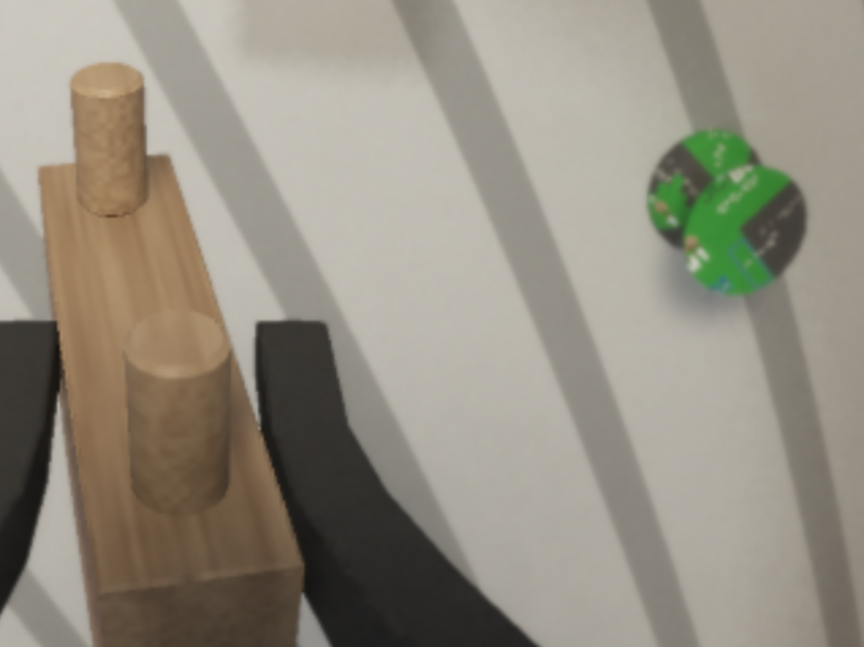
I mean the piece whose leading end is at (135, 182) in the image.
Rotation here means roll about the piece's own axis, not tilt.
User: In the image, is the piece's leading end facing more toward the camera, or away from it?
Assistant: toward

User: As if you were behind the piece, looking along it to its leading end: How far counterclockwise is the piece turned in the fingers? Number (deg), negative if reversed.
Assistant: -9
